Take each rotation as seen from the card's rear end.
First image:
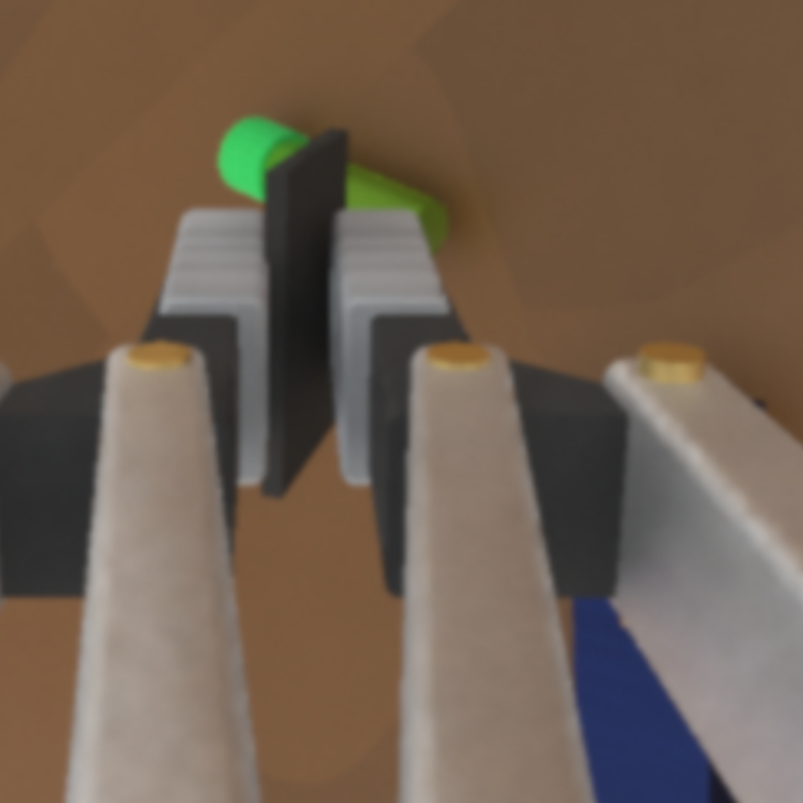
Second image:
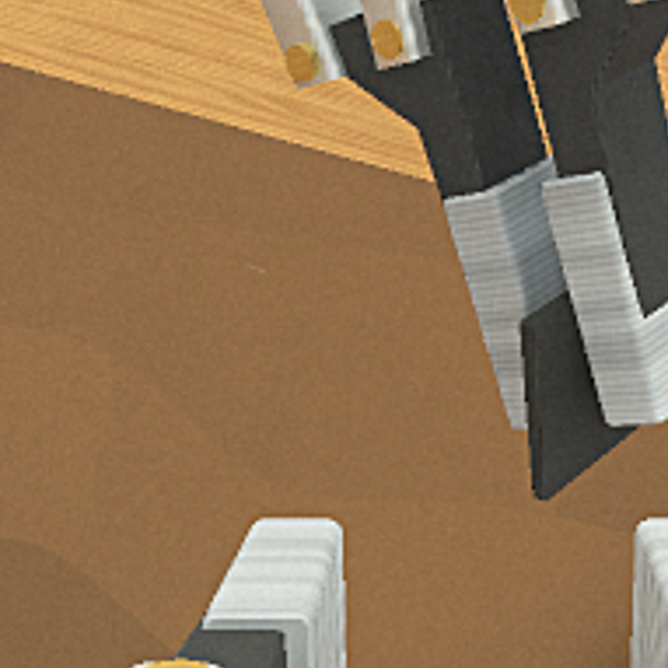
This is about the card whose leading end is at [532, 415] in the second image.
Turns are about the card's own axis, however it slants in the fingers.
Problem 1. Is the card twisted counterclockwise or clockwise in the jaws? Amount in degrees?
16° counterclockwise
